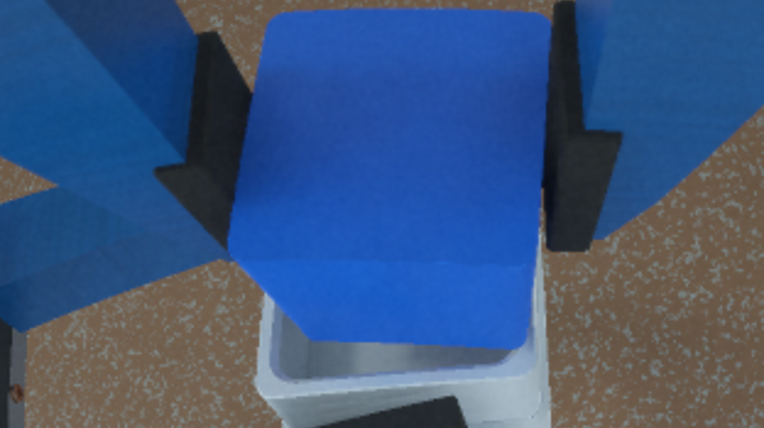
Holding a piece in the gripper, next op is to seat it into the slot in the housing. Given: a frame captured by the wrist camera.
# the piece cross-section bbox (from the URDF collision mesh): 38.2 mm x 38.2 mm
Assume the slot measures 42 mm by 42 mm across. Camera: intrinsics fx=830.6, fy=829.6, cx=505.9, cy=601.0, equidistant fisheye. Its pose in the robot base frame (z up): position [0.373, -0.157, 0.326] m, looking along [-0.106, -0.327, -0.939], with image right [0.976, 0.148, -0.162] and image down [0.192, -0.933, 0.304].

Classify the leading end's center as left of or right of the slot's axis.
right

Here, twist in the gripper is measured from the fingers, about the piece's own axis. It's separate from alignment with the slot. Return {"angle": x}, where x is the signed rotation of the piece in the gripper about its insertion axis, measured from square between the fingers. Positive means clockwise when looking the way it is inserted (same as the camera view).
{"angle": 5.8}

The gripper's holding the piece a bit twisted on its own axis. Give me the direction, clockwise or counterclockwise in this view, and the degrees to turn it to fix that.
Counterclockwise, 5.8°

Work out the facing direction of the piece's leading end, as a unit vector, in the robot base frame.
[-0.12, -0.26, -0.96]

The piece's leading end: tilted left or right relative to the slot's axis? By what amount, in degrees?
left, 0.3 degrees

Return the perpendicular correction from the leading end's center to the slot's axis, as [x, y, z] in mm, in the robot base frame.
[-5.7, -1.9, 1.0]

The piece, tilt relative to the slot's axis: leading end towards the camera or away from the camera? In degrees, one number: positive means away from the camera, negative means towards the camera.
14.1

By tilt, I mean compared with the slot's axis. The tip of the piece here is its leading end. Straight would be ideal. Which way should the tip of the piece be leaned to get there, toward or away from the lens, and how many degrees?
Toward the lens, 14.1°

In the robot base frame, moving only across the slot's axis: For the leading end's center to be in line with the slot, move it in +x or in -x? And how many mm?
-x, 5.7 mm

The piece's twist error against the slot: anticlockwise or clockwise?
The twist error is clockwise.

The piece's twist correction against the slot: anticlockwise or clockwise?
The twist correction is anticlockwise.

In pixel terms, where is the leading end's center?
(422, 239)

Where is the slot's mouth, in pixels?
(394, 264)

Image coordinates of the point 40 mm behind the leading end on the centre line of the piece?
(394, 132)

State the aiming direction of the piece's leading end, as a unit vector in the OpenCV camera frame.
[-0.01, -0.07, 1.00]

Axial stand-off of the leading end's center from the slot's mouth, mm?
6.0 mm

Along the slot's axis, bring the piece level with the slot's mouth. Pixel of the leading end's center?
(427, 258)

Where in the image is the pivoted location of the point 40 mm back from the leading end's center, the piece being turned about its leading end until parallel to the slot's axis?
(374, 81)
